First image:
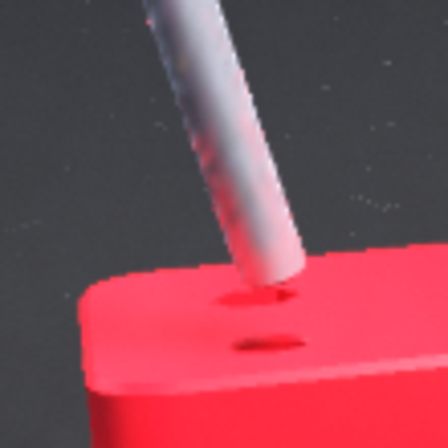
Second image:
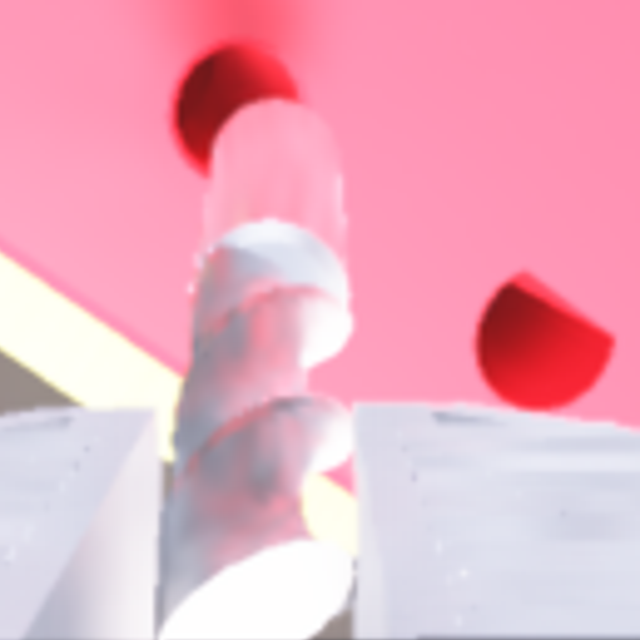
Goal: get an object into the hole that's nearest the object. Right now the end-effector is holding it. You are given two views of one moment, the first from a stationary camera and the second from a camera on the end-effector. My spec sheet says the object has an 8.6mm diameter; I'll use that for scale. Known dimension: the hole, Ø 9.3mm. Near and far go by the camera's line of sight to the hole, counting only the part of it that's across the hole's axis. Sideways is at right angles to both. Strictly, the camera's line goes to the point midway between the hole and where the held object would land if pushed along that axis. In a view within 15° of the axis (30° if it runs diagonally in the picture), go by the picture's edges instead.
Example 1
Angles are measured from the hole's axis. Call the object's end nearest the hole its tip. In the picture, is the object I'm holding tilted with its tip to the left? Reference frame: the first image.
No
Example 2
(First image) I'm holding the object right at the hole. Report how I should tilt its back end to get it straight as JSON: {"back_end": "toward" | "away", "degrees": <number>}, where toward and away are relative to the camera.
{"back_end": "away", "degrees": 12}
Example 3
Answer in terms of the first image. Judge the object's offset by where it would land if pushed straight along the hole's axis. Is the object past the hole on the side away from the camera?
No
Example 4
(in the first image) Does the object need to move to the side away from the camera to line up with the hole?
Yes
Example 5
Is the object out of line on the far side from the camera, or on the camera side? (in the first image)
On the camera side, 1.6 mm.
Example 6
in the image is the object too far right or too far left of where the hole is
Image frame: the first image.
too far right
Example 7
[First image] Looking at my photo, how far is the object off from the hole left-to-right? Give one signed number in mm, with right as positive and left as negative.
+1.4 mm
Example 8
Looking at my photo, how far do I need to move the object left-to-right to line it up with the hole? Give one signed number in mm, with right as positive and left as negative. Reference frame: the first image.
-1.4 mm
